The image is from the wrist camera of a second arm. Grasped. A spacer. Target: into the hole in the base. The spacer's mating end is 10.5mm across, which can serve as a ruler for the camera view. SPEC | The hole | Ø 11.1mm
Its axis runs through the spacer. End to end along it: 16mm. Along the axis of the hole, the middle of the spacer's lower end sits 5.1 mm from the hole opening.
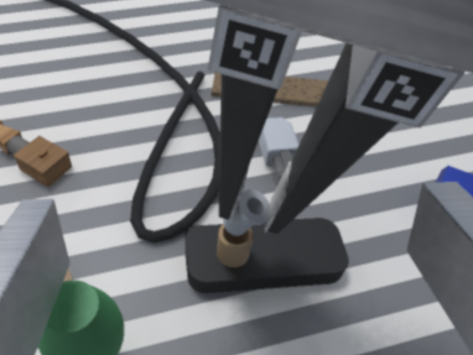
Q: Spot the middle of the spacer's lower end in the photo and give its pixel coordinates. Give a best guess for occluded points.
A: (234, 223)

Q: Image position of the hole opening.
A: (236, 233)

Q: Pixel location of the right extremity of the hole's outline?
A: (249, 235)

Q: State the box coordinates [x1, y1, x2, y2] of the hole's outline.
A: [222, 222, 249, 244]

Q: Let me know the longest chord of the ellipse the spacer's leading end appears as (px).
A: 26

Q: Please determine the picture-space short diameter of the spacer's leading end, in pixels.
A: 20

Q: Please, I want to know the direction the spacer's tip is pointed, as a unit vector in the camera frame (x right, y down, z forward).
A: [-0.42, 0.44, 0.79]

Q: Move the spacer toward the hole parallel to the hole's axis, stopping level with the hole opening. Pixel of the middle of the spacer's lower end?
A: (233, 230)

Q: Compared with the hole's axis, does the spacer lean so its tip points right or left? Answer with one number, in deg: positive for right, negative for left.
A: -24

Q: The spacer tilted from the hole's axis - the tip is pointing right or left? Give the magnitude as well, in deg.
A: 24 degrees left

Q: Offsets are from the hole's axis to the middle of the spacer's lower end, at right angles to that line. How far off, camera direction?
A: 0.9 mm too far from the camera.

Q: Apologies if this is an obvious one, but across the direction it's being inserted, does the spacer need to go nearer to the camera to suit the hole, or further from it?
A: nearer

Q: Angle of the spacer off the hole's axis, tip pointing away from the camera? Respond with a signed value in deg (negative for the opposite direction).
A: 3
